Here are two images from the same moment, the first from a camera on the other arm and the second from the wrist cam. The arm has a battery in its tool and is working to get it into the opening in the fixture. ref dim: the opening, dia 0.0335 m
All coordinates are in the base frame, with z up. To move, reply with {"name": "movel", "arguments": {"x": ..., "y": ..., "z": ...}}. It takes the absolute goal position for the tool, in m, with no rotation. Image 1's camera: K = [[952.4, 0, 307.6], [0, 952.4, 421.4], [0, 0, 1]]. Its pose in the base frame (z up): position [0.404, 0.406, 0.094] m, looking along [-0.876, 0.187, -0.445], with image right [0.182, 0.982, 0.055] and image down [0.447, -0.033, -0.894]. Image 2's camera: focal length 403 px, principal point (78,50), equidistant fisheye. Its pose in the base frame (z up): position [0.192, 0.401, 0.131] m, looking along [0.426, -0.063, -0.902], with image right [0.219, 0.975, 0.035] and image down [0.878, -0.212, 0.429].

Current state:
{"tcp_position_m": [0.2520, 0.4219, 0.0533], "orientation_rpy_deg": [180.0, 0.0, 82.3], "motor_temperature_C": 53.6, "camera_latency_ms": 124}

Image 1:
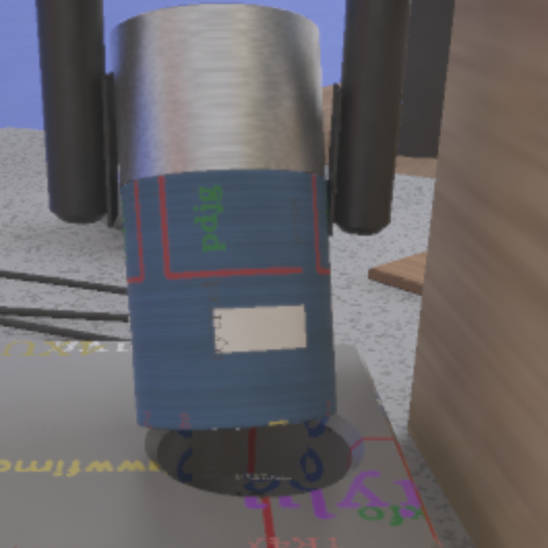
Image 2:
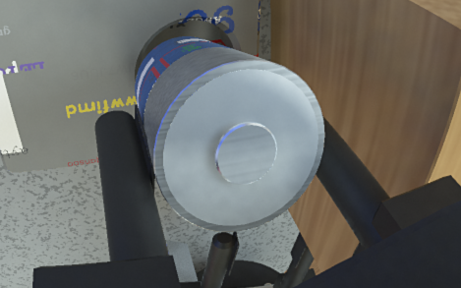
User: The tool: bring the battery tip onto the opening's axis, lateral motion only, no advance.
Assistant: {"name": "movel", "arguments": {"x": 0.2493, "y": 0.4254, "z": 0.0533}}
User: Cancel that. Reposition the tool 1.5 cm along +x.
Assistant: {"name": "movel", "arguments": {"x": 0.2670, "y": 0.4219, "z": 0.0533}}
